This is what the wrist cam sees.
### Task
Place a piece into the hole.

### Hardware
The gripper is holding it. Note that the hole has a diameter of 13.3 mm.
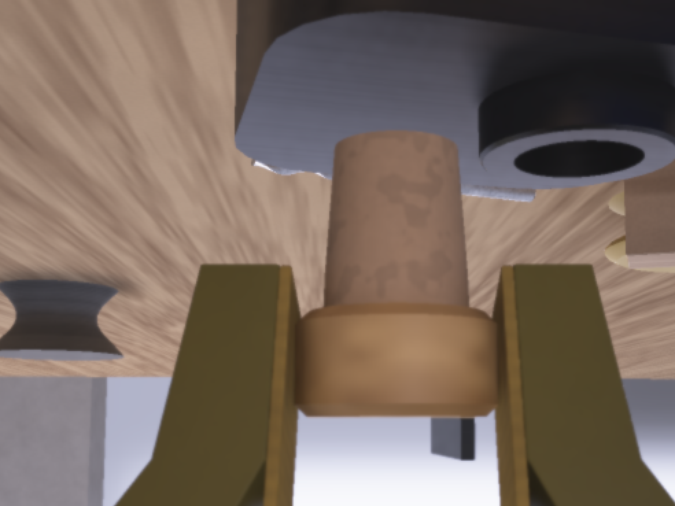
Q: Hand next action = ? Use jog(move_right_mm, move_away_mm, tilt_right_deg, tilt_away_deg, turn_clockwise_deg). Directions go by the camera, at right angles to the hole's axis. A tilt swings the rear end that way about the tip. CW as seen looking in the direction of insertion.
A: jog(17.2, 16.4, 0, 0, 0)
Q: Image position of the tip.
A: (396, 149)
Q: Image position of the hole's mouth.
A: (578, 160)
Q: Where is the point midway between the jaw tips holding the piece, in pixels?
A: (396, 296)
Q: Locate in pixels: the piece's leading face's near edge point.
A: (389, 130)
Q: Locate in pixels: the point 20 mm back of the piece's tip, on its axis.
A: (396, 377)
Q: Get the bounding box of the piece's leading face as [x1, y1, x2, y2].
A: [334, 130, 457, 166]
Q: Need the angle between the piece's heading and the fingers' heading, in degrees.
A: 22°
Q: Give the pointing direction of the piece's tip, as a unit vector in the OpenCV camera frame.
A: [0.00, -0.99, 0.10]
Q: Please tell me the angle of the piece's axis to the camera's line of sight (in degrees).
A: 73°
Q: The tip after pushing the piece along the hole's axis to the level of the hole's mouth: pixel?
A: (396, 112)
